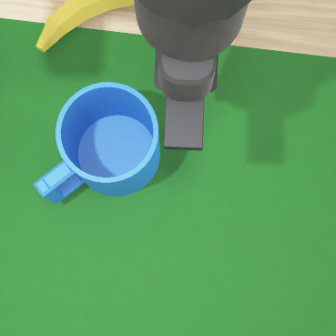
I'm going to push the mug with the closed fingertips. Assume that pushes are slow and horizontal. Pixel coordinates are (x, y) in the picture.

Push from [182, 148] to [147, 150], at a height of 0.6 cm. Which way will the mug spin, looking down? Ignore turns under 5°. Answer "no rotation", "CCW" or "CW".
no rotation

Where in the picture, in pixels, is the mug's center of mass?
[106, 150]
